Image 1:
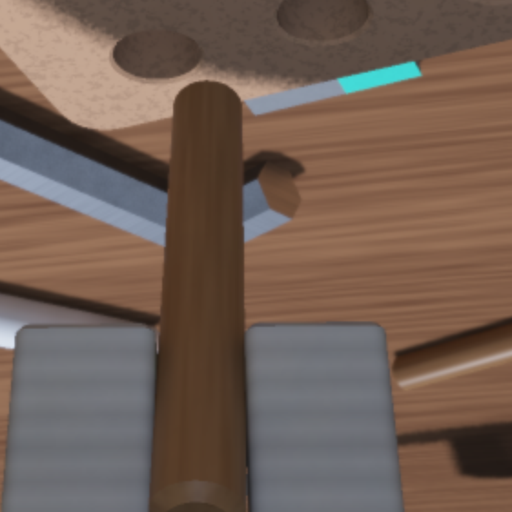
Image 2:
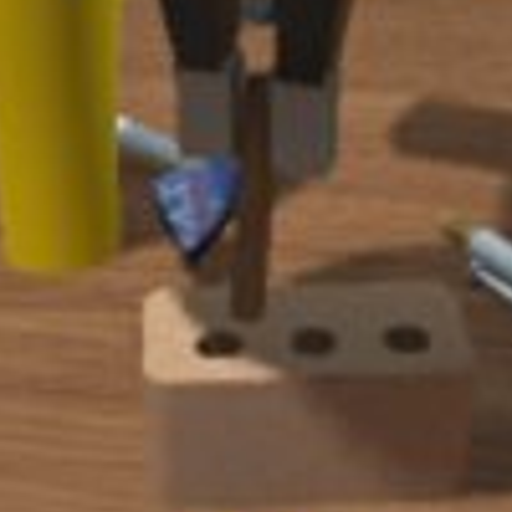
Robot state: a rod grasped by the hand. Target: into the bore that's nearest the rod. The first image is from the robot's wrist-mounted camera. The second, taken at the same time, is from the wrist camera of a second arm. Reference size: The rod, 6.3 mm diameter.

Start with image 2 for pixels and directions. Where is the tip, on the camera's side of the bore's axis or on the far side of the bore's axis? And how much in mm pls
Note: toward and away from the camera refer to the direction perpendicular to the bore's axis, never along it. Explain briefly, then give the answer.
Image 2: tip at [246, 319], bore at [218, 344]
Image 1: tip at [207, 101], bore at [157, 57]
Let g be the gap along the axis, d the offset away from image 2's camera, and s the offset to the right in image 2
s ≈ 4.8 mm
In image 2 it looks 4.3 mm out along the axis: 0.83 g + 0.56 d - 0.01 s = 4.3
In image 1 it looks 3.9 mm out along the axis: 0.82 g - 0.52 d - 0.22 s = 3.9
Solving: g = 5.7 mm, d = -0.6 mm
Final answer: camera's side, 0.6 mm
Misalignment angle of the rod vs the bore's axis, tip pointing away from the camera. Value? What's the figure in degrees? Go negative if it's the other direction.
-18
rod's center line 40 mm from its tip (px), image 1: [197, 488]
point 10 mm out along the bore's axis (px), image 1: [155, 149]
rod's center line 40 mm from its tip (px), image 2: [263, 88]
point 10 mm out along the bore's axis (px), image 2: [217, 296]
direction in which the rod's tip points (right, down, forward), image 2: [-0.08, 0.94, 0.32]
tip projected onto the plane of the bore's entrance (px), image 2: [246, 346]
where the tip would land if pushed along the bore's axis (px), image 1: [206, 51]
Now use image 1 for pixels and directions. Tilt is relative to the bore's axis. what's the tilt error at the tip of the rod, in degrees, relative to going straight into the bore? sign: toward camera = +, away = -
-19°
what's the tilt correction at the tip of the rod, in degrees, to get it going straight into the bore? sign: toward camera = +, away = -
+19°
